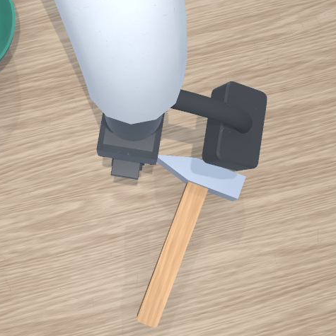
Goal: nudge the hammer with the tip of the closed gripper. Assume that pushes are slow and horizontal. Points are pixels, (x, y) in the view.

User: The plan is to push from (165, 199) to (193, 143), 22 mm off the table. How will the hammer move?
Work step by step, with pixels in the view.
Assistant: In the view, it goes mostly up.
The center of mass is at (201, 183).
The push's line passes left of the center of mass.
Pushing up, left of the center of mass, turns it clockwise.
Answer: It slides, and turns clockwise by about 45° (seen from above).
